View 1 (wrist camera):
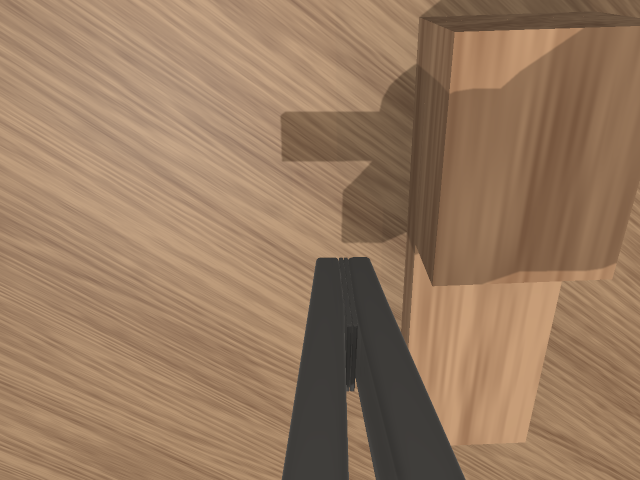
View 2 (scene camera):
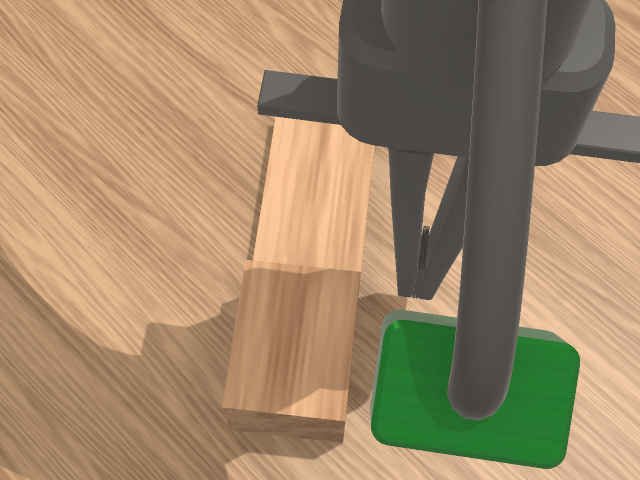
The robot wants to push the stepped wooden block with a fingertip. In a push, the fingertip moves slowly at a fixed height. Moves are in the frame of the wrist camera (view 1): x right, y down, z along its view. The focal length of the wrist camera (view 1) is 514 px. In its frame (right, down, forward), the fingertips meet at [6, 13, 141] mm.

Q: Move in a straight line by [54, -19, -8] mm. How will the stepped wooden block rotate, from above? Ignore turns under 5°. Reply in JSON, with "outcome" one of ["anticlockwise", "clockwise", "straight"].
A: {"outcome": "clockwise"}
